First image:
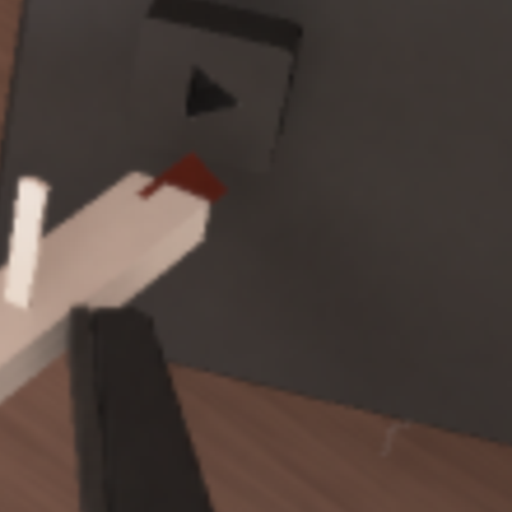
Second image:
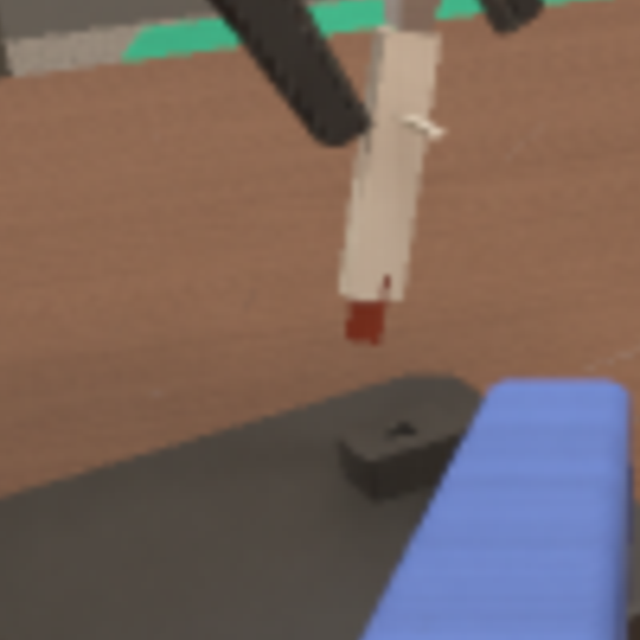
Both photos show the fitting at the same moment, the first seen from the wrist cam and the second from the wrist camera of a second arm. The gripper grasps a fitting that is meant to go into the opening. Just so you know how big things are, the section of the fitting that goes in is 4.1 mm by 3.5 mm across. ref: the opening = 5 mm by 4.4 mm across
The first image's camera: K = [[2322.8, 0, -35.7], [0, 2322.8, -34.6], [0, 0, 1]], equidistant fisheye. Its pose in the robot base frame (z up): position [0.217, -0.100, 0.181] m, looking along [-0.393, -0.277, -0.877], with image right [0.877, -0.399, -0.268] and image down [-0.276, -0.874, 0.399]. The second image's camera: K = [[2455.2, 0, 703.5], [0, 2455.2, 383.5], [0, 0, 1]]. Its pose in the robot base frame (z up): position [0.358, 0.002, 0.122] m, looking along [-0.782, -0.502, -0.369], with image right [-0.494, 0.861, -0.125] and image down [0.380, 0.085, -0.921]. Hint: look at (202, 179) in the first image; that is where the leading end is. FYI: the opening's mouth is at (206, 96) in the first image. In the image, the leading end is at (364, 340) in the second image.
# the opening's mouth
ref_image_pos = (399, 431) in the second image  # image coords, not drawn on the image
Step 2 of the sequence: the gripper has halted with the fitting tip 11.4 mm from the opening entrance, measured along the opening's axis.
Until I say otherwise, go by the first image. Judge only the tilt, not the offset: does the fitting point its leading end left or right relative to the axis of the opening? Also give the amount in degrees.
Right, 19°
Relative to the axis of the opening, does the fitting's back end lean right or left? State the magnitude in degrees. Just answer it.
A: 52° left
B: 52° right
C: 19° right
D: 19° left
D
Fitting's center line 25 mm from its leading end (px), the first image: (22, 317)
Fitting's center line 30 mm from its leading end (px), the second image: (401, 76)
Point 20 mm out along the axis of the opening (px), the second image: (369, 266)
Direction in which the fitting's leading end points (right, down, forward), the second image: [-0.17, 0.96, 0.22]
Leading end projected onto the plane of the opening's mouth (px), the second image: (381, 433)
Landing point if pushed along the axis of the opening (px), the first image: (227, 111)
